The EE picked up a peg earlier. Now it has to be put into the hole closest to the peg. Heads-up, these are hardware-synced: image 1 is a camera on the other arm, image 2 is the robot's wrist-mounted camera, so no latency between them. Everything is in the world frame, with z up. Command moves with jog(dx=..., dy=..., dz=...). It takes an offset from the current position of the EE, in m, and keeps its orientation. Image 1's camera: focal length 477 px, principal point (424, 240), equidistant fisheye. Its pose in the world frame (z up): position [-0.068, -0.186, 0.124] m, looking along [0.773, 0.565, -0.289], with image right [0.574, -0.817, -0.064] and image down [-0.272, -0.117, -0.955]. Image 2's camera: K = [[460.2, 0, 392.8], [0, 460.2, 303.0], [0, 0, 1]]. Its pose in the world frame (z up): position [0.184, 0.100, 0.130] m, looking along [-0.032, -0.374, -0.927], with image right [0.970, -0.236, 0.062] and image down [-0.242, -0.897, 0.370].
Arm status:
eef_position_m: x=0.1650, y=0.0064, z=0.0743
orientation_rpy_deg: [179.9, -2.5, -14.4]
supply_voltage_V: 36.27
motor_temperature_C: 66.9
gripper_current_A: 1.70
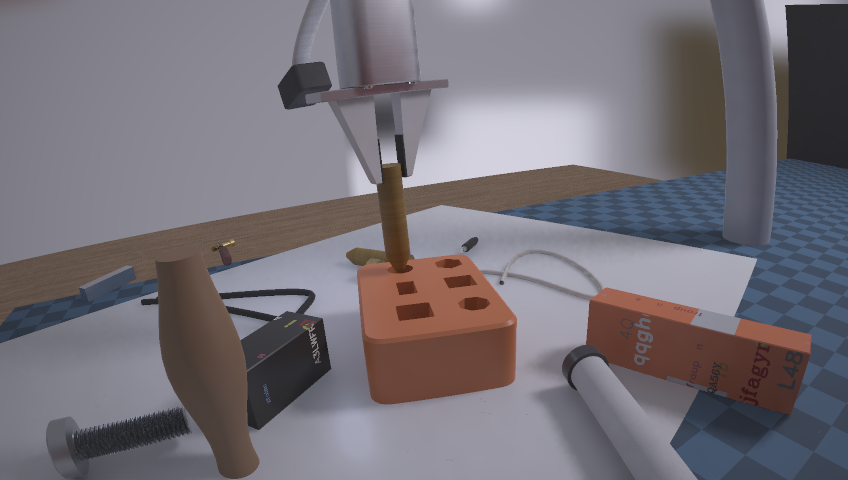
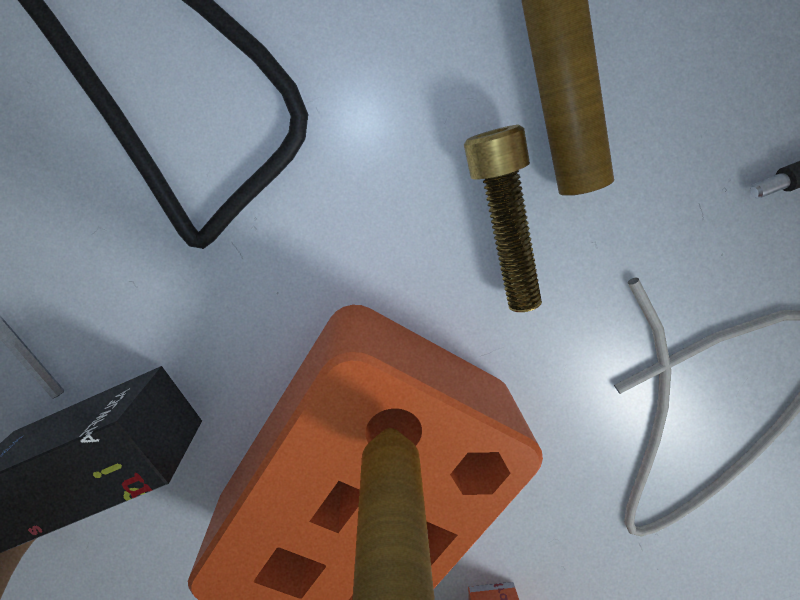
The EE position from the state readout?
x=0.1650, y=0.0064, z=0.0743

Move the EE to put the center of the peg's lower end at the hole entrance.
jog(dx=0.0014, dy=0.0009, dz=-0.0003)
